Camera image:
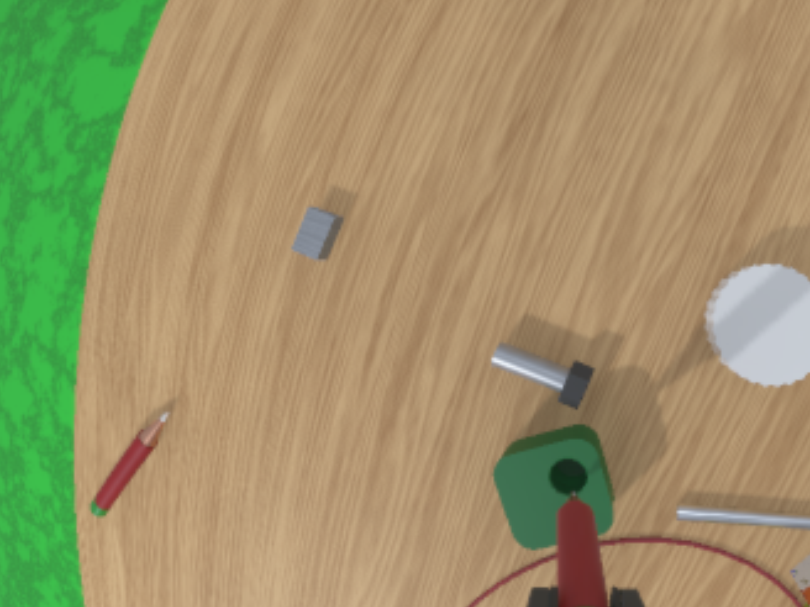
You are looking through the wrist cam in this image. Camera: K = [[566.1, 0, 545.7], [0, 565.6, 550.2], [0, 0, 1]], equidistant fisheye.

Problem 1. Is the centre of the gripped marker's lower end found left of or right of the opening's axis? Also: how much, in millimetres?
right, 3.9 mm

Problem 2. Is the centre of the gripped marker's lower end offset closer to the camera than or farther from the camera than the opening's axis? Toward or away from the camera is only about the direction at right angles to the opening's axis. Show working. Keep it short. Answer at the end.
Leading end at (573,493), opening at (568,477)
Gap along the axis ≈ 7.4 mm
Pushed straight in, it lands at (574,488)
Its miss has a component of 9.8 px farther from the camera
Scale that way ≈ 1.96 px/mm
Offset = 9.8 / 1.96 = 5.0 mm
Final answer: farther

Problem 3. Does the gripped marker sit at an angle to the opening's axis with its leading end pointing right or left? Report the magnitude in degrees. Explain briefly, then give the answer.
Leading end at (573,493)
50 mm back along its center line: (577,539)
If it were straight, that would be at (564,537)
The difference has a component of 13.1 px right
At about 2.57 px/mm, that's 13.1 / 2.57 = 5.1 mm
Its tail end leans asin(5.1 / 50) = 6° that way, so its leading end points left
Final answer: left, 6 deg
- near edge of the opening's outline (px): (572,459)
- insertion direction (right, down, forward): [0.11, -0.43, 0.90]
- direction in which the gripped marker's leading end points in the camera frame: [0.01, -0.45, 0.90]
